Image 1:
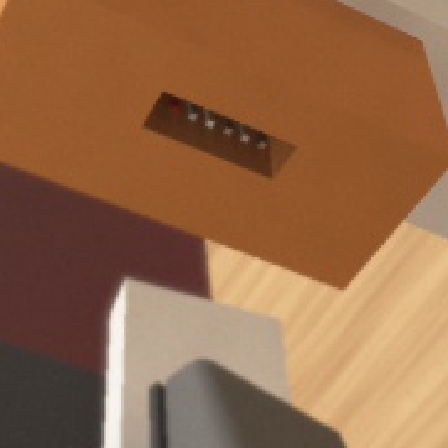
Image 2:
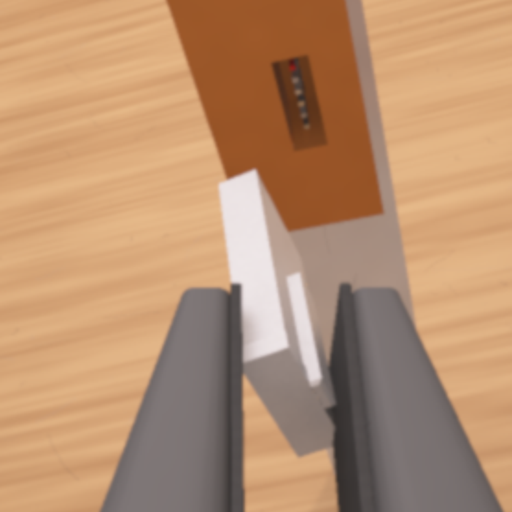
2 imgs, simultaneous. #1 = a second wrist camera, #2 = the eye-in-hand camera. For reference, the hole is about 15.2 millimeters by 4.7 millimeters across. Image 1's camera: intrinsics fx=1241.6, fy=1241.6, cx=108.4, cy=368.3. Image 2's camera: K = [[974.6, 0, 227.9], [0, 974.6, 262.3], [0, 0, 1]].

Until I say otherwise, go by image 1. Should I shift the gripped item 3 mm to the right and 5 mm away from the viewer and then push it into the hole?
No. That move goes the wrong way. Swing the gripped item's tail end 6 degrees away from the viewer, pivoting on its tip. Twist it 9 degrees clockwise, as seen from its tail end. Move the gripped item 3 mm to the right and 5 mm toward the viewer. Then push it straight in.
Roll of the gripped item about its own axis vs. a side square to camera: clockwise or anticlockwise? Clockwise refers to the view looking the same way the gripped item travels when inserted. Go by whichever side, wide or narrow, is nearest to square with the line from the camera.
Clockwise
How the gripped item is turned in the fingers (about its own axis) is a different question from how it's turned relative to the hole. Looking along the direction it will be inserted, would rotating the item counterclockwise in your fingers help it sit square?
No
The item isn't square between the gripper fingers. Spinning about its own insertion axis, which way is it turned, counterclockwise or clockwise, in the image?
counterclockwise
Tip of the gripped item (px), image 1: (195, 315)
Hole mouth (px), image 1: (219, 136)
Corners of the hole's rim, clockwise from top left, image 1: (163, 90), (297, 146), (273, 179), (141, 126)
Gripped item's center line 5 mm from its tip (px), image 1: (197, 350)
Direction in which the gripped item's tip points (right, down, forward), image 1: [0.03, -0.66, 0.75]
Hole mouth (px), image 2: (300, 105)
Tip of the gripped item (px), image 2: (260, 220)
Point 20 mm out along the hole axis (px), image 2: (313, 213)
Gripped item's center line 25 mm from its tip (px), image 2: (289, 384)
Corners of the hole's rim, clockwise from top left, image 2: (270, 62), (307, 54), (328, 144), (294, 151)
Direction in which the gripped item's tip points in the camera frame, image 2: [-0.09, -0.68, 0.73]
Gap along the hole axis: 20 mm
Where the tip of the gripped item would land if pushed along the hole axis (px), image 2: (253, 114)
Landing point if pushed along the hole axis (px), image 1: (188, 180)
